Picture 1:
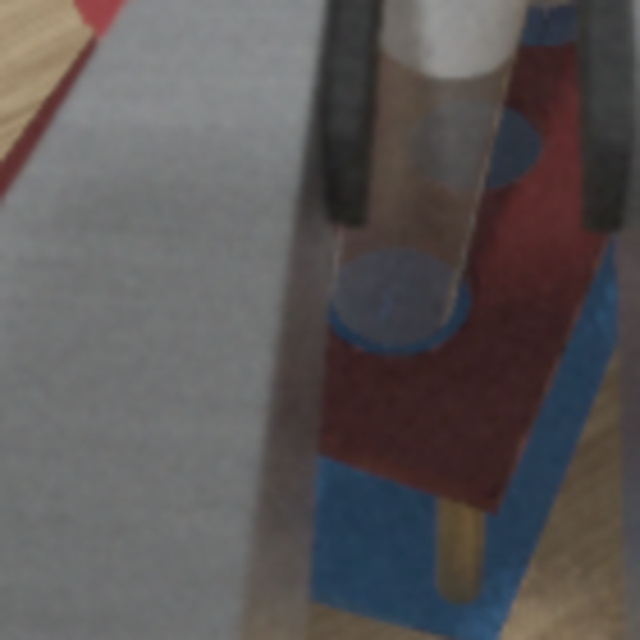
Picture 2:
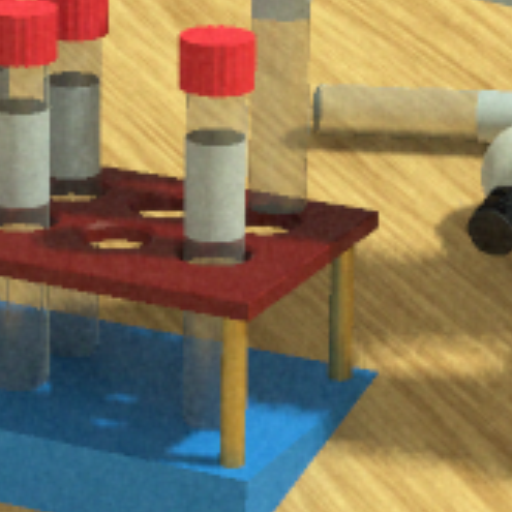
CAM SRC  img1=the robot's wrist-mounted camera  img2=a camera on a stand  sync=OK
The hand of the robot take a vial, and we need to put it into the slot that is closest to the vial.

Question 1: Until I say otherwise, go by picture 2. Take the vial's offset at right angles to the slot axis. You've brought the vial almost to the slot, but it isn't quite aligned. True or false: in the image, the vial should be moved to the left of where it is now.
True
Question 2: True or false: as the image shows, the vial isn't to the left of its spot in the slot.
True
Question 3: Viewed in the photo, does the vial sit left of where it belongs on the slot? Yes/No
No
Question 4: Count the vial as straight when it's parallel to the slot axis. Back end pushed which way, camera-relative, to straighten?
Toward the camera.
